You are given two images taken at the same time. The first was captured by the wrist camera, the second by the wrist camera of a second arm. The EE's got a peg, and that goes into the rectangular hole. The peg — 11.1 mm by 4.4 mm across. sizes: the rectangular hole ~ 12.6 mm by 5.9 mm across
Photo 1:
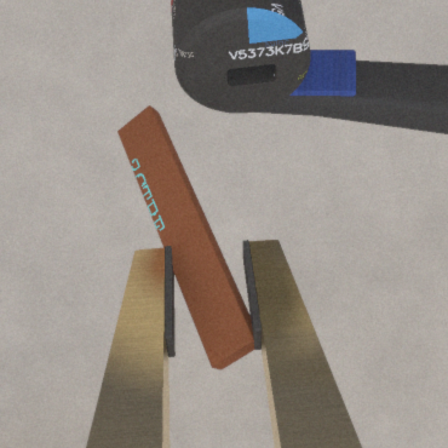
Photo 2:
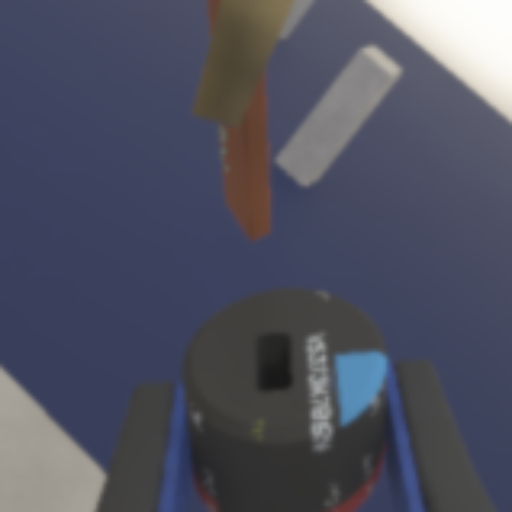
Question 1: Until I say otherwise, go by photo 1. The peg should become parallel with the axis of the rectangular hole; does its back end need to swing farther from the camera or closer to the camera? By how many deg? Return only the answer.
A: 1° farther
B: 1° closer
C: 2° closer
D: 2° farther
D

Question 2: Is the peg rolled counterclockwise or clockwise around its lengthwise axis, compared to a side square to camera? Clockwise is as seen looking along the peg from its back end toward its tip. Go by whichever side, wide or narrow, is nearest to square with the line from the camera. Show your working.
Across its tip, its midline runs from (122, 135) to (154, 109)
Square to the camera, that would run from (117, 130) to (158, 114)
So it's rolled about 23° counterclockwise
Answer: Counterclockwise

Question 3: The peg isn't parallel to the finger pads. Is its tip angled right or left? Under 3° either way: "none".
Left

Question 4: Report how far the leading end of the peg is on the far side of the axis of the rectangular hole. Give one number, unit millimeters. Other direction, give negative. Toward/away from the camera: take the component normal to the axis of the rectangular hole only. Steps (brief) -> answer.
Photo 1: tip at (138, 122), rectangular hole at (251, 75)
Photo 2: tip at (248, 216), rectangular hole at (273, 360)
Let g be the gap along the axis, d the offset away from photo 1's camera, and s the offset to the right in photo 1
s ≈ -29.4 mm
In photo 1 it looks 7.1 mm out along the axis: 0.71 g + 0.7 d + 0.09 s = 7.1
In photo 2 it looks -3.6 mm across the axis (right is positive): -1.0 d - 0.1 s = -3.6
Solving: g = 7.3 mm, d = 6.5 mm
Answer: 6.5

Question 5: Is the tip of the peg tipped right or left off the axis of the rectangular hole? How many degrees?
17° left

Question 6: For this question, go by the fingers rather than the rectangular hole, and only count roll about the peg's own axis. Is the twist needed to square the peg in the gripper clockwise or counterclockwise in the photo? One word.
clockwise

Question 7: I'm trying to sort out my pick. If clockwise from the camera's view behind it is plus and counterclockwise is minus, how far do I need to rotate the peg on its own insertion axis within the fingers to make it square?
31°

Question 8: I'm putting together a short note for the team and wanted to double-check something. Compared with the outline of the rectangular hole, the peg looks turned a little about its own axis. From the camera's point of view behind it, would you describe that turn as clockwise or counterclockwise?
Counterclockwise
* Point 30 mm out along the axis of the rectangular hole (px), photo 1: (264, 172)
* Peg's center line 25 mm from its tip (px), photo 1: (170, 197)
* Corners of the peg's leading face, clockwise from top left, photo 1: (116, 131), (149, 104), (160, 113), (127, 139)
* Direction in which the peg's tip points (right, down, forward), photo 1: [-0.37, -0.82, 0.44]
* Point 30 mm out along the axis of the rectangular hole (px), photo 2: (267, 214)
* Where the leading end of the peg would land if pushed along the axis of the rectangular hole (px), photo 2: (249, 246)
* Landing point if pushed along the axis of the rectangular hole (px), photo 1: (137, 100)
